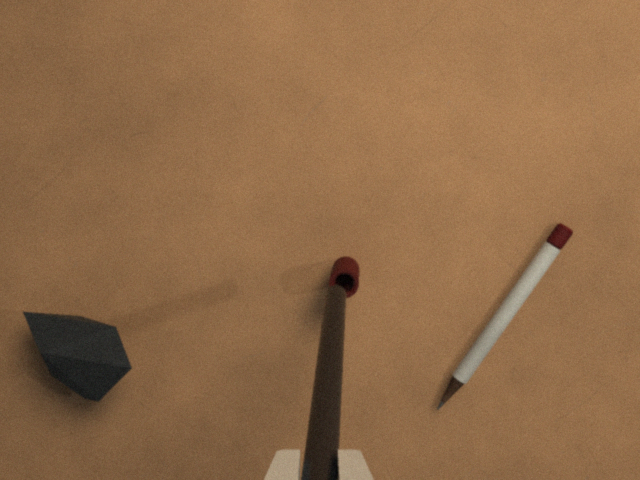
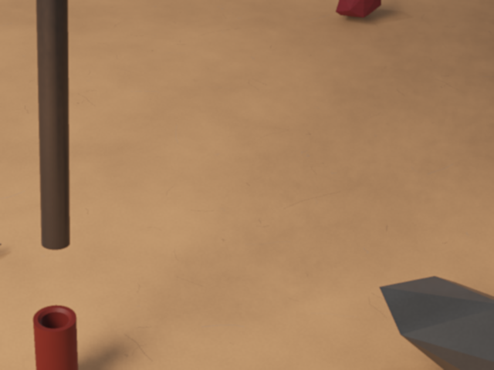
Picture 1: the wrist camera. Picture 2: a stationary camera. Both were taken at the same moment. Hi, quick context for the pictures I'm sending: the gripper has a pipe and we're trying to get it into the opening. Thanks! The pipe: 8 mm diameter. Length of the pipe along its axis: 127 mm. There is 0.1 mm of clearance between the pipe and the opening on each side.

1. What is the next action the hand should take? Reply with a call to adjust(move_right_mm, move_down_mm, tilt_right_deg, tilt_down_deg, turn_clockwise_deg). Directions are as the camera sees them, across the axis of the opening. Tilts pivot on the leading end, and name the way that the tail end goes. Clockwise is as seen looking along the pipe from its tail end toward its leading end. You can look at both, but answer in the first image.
adjust(2.2, 2.4, -1, -6, 0)
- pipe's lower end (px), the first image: [335, 295]
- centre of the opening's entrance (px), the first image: [343, 283]
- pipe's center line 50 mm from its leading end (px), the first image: [330, 352]
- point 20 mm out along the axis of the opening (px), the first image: [342, 295]
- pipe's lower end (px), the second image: [55, 243]
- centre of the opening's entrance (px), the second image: [54, 318]
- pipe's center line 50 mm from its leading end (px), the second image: [53, 72]
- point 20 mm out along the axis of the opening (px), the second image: [52, 262]
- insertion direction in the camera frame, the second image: [-0.06, 0.86, 0.50]
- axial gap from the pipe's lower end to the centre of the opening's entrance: 28.6 mm
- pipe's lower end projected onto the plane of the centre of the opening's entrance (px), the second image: [59, 324]
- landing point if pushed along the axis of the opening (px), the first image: [338, 278]

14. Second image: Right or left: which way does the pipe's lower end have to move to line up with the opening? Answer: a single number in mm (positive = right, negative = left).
-1.2

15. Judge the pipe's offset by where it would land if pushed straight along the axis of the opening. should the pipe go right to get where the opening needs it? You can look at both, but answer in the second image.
no
